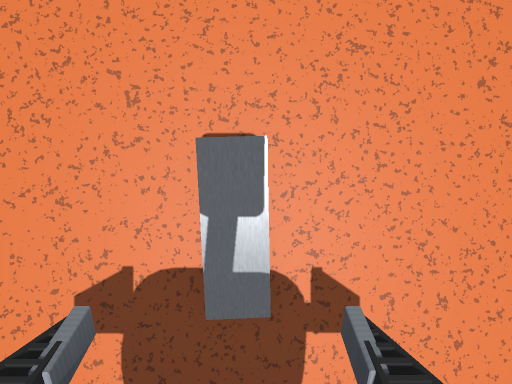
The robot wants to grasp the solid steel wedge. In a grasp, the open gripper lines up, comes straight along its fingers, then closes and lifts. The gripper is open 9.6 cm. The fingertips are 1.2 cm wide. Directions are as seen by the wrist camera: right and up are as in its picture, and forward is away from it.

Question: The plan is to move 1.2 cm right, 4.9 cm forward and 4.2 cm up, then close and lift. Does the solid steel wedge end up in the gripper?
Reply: Yes

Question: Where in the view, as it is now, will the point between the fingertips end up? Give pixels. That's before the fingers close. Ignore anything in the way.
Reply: [252, 206]

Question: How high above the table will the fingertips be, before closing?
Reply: 0.9 cm
